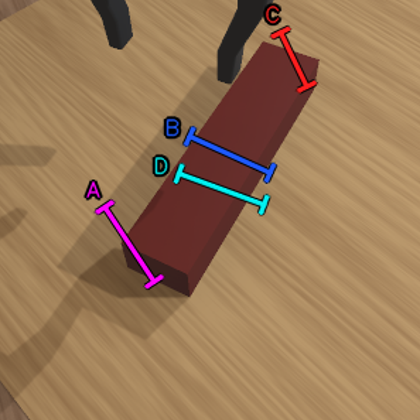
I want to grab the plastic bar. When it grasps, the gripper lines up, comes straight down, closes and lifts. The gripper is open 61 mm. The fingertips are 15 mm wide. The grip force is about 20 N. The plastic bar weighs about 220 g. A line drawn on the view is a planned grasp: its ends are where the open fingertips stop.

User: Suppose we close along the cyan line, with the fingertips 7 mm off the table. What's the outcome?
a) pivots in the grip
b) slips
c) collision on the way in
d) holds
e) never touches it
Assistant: d
